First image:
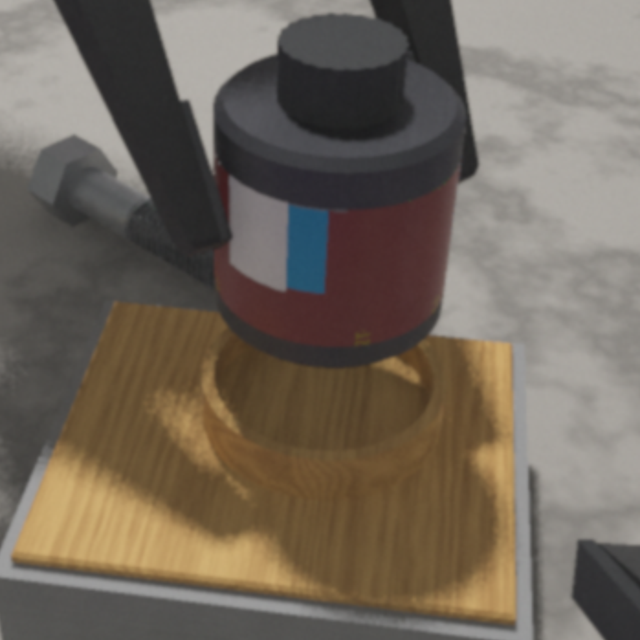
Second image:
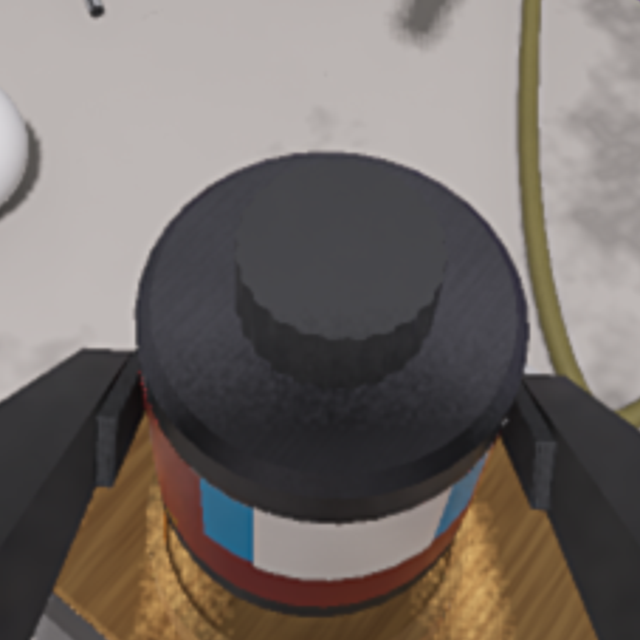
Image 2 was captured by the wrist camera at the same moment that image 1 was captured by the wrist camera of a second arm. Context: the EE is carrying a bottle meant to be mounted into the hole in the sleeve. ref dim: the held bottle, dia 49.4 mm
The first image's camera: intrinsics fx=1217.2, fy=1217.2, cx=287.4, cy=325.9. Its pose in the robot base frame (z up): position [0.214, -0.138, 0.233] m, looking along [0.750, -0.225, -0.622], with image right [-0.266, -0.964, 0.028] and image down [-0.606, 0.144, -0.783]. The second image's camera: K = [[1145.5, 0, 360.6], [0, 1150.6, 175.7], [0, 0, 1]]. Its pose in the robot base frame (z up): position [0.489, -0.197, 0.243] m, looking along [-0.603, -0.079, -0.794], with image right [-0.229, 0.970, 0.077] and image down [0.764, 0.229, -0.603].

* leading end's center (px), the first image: [328, 301]
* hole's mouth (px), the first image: [324, 373]
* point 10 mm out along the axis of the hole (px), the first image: [326, 340]
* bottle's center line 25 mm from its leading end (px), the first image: [333, 205]
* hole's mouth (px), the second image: [310, 508]
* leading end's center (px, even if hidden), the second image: [316, 460]
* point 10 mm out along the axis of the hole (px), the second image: [313, 486]
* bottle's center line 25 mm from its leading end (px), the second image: [324, 388]
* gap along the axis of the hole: 20.7 mm
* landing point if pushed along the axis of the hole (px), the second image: [310, 509]
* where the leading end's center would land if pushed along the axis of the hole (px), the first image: [324, 373]
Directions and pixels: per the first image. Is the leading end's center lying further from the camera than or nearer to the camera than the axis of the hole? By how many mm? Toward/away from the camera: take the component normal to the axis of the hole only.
0.1 mm further
